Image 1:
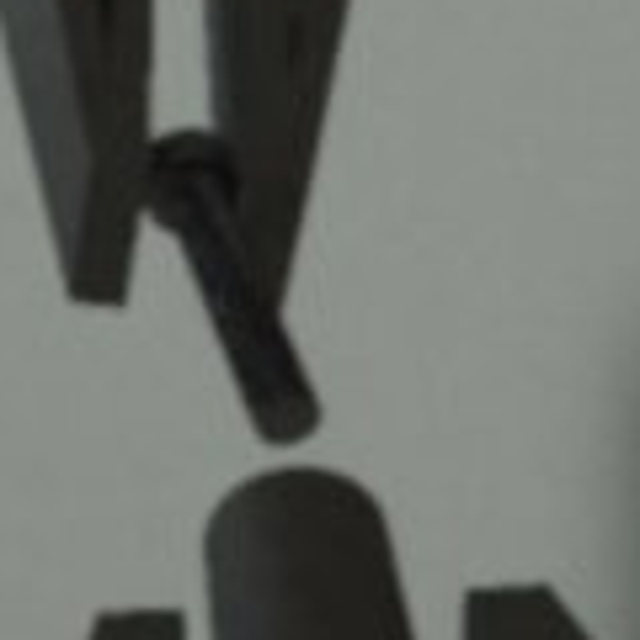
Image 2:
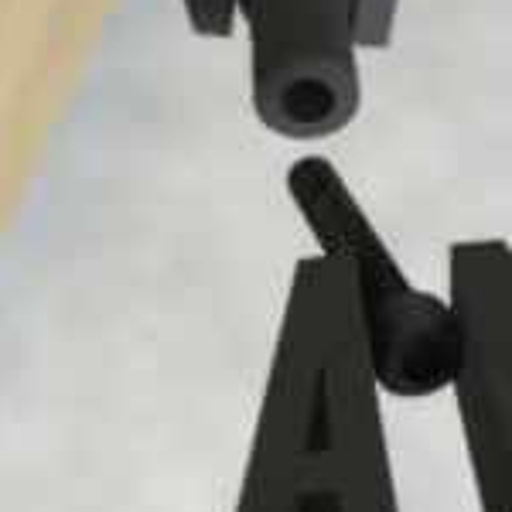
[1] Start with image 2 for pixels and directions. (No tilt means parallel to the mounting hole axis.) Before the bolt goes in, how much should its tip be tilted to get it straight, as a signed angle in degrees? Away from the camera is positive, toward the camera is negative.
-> -11.1°
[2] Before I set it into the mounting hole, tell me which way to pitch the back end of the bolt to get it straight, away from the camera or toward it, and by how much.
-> Away from the camera by 11.1°
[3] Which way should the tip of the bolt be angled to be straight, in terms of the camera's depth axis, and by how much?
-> Toward the camera, 11.1°
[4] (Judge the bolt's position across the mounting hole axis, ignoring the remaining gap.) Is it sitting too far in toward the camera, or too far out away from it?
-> Too far in toward the camera
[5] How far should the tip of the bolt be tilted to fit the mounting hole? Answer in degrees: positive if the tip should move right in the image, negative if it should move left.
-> +13.9°
